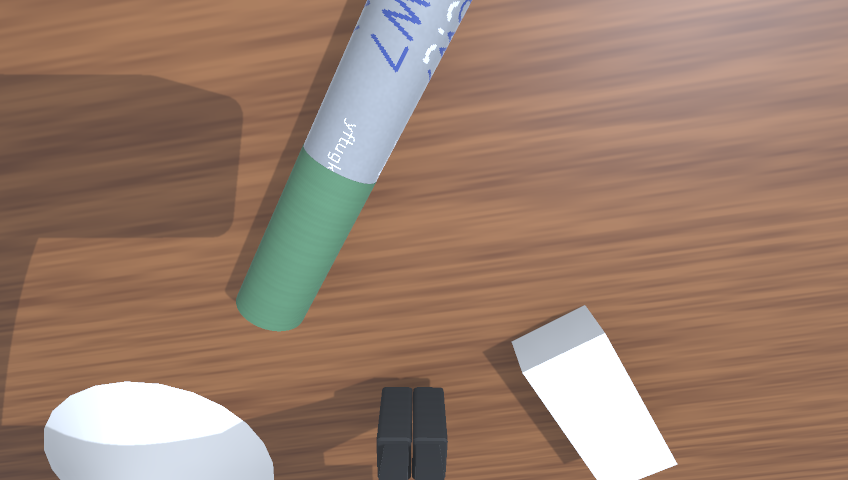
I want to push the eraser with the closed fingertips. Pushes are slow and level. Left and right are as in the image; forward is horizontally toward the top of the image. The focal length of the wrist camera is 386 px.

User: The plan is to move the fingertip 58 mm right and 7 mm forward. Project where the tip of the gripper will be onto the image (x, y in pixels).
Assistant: (619, 385)

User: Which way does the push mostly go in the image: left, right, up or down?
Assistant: right

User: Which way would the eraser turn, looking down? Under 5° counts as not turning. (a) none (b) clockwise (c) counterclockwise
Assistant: b
